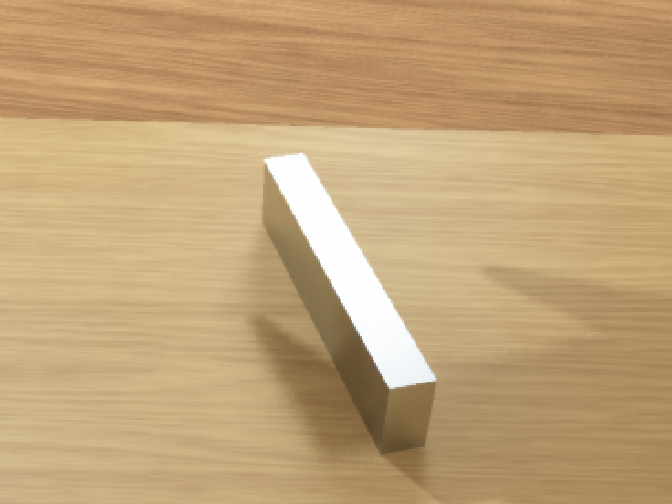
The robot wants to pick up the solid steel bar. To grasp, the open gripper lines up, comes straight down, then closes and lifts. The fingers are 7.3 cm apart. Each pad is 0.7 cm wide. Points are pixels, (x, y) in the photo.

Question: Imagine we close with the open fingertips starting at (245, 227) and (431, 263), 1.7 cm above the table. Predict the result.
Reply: It swings in the fingers, since they grip too far from its center of mass.
